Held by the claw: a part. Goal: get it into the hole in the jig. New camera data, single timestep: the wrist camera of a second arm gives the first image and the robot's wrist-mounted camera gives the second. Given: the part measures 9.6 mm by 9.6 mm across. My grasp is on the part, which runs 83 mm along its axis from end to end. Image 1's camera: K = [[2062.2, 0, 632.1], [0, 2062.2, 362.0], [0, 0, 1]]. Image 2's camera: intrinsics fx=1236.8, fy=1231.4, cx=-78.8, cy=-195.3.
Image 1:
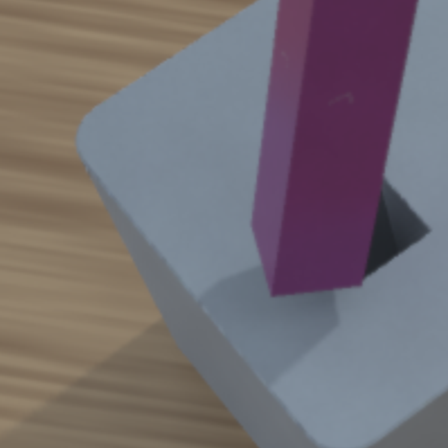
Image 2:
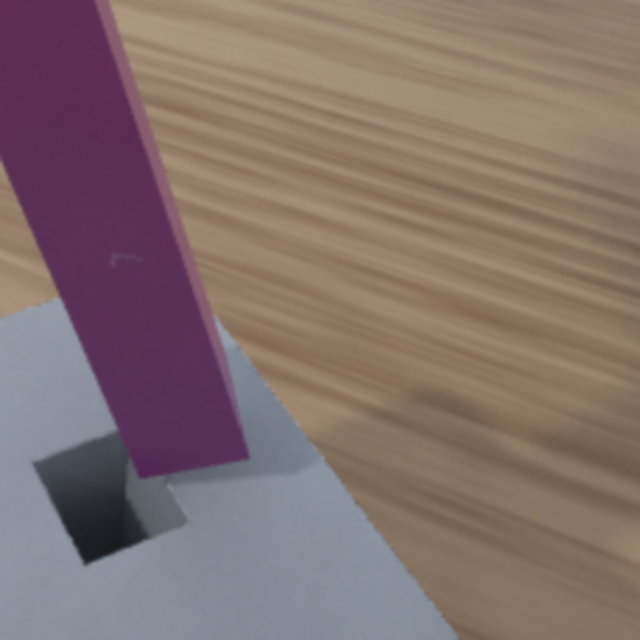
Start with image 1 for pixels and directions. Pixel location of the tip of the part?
(306, 255)
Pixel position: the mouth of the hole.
(366, 225)
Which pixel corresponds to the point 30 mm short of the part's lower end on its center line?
(338, 56)
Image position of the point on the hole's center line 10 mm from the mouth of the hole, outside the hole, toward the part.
(353, 179)
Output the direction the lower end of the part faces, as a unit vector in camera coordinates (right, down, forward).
[-0.22, 0.58, 0.78]
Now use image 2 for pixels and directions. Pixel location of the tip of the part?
(184, 415)
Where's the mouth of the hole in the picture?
(109, 490)
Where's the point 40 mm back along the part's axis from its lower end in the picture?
(69, 114)
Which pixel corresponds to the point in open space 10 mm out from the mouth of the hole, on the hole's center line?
(114, 411)
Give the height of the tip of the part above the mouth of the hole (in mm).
4.4 mm
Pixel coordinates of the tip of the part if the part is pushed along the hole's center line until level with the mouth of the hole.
(180, 449)
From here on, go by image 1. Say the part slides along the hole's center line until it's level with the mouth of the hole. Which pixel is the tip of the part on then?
(312, 274)
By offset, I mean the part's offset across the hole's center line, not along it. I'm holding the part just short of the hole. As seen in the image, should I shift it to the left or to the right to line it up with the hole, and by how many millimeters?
To the right, 7.0 mm
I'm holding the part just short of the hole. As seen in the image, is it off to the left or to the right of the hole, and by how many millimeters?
To the left, 7.0 mm
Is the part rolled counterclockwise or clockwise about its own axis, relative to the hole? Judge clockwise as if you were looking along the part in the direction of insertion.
clockwise
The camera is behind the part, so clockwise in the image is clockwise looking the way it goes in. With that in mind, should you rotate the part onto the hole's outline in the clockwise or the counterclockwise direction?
Rotate it in the counterclockwise direction.
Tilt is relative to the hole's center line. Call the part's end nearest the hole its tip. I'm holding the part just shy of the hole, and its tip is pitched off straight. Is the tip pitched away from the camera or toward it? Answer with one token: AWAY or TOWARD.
TOWARD
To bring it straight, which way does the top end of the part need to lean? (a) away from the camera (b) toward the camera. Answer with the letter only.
b
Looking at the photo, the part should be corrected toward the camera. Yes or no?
No
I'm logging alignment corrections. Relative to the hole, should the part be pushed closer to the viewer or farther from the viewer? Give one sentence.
It should be pushed farther from the viewer.
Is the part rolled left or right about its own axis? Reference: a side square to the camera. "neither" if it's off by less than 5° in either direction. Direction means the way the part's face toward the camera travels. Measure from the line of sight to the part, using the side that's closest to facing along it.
right
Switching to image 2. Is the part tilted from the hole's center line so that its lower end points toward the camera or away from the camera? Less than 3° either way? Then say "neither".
away
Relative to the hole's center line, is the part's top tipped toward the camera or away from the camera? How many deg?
toward, 11°
